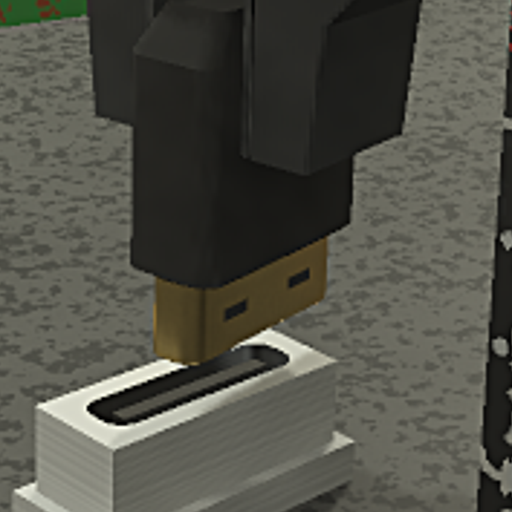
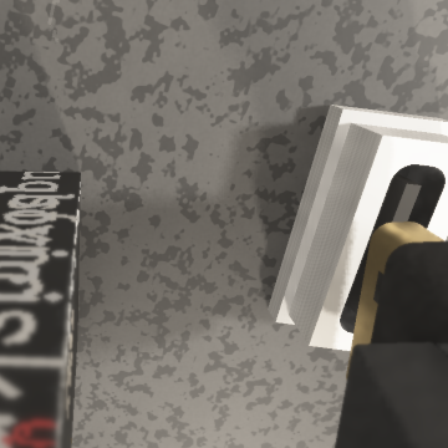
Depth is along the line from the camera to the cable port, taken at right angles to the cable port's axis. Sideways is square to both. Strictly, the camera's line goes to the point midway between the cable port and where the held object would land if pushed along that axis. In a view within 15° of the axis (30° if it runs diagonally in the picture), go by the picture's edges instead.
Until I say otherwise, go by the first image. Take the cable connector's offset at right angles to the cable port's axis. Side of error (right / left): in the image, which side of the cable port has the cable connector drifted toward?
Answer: Right
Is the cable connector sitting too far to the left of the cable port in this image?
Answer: No
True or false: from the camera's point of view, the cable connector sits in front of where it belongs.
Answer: False
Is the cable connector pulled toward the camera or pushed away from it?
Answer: pushed
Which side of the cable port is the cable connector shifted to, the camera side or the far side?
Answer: The far side, 3.1 mm.
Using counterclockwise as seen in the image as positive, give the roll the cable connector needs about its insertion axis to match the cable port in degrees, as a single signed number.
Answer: -10.0
